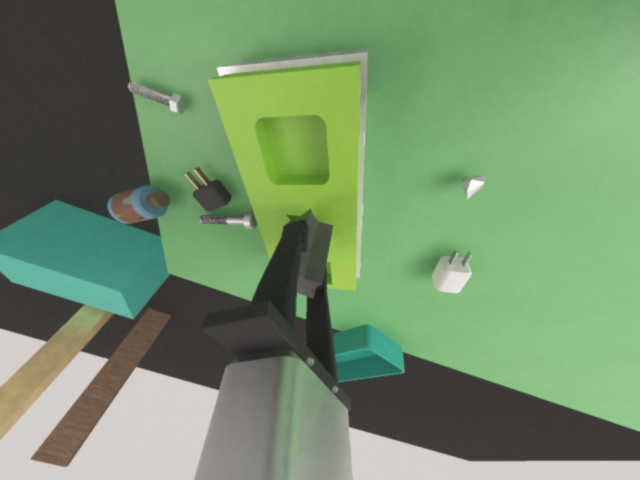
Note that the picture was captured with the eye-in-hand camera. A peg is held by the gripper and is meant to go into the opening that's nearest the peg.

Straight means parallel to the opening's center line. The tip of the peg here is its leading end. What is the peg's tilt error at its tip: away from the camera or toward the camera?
The tip is off by 4° toward the camera.
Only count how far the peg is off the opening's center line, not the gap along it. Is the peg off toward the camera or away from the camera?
toward the camera
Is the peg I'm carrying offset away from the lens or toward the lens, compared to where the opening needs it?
It's offset toward the lens.
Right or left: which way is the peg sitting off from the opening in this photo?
right
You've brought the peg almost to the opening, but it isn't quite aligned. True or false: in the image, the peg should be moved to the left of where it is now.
True
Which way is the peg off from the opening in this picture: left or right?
right
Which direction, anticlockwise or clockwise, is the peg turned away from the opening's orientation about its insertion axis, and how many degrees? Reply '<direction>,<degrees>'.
anticlockwise,13
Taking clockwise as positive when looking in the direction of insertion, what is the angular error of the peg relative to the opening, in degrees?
-13°
